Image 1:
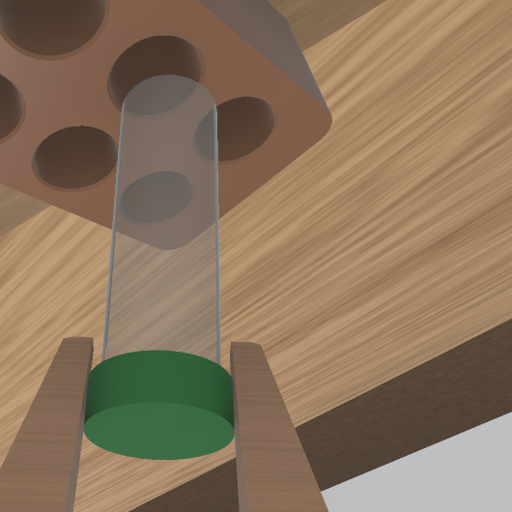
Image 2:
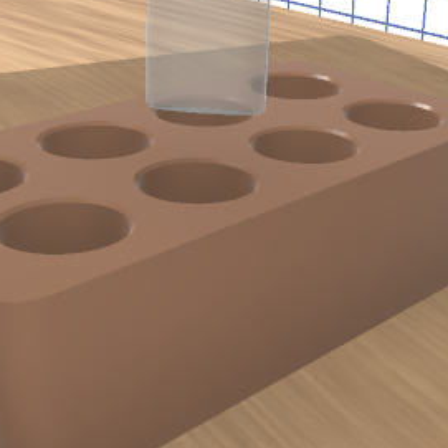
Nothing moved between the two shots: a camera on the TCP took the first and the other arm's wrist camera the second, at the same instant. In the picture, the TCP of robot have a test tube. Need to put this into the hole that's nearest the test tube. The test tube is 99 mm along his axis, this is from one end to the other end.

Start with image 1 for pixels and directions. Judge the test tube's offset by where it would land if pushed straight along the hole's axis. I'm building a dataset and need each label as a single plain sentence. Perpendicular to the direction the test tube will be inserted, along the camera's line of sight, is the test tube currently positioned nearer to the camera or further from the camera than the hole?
It is positioned nearer to the camera.
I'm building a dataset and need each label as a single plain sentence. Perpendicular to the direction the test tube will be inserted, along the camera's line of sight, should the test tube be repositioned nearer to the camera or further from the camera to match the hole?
It should be repositioned further from the camera.
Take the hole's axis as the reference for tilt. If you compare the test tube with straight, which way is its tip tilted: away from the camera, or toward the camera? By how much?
Away from the camera, 6 degrees
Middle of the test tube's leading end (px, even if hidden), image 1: (169, 113)
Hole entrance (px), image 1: (156, 79)
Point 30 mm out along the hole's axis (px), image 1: (180, 154)
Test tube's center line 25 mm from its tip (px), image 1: (167, 179)
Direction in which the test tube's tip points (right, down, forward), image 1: [0.03, -0.89, 0.46]
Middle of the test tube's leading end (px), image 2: (206, 110)
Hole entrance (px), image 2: (197, 179)
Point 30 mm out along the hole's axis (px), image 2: (193, 50)
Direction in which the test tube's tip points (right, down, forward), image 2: [-0.07, 0.95, 0.32]
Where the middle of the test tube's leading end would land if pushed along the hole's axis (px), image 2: (207, 179)
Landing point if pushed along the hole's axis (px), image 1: (156, 73)
